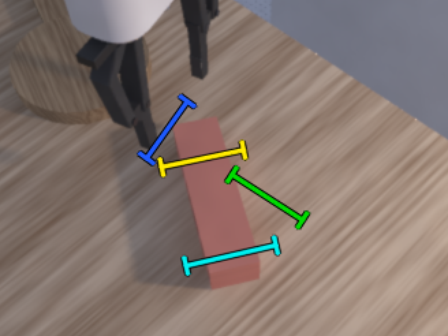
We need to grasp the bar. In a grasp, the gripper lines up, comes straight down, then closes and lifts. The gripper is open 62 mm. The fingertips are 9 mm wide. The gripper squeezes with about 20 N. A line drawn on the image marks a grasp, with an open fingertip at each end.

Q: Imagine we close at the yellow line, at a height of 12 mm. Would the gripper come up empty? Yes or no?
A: No
